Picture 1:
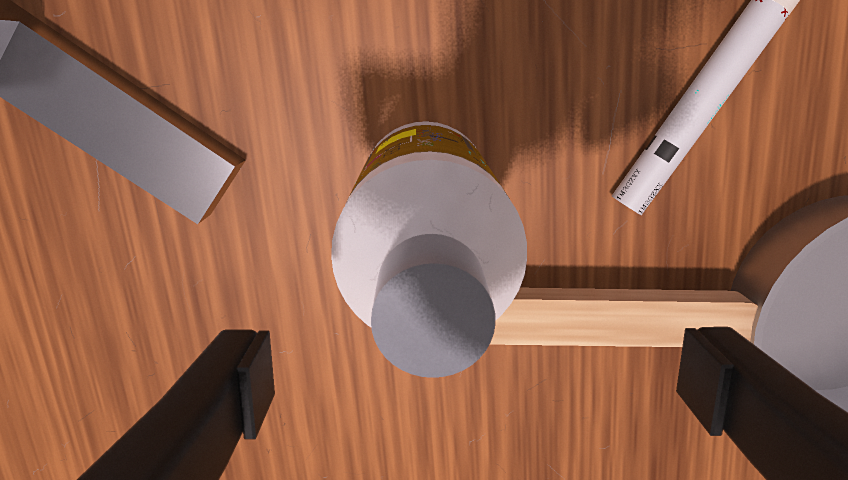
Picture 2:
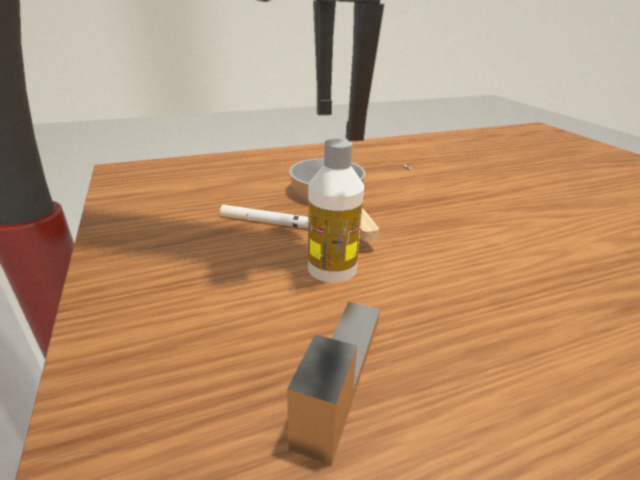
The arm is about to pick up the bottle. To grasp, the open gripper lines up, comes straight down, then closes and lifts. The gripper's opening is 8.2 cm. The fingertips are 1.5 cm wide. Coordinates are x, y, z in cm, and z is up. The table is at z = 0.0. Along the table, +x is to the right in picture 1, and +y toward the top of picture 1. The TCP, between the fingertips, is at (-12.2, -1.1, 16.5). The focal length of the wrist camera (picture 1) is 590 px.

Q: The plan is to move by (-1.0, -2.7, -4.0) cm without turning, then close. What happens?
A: The fingers miss it, and close on air.

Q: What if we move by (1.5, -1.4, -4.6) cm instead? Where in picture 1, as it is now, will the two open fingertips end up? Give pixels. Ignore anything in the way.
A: (366, 327) and (655, 325)

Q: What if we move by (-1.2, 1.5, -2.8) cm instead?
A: (246, 249) and (589, 247)
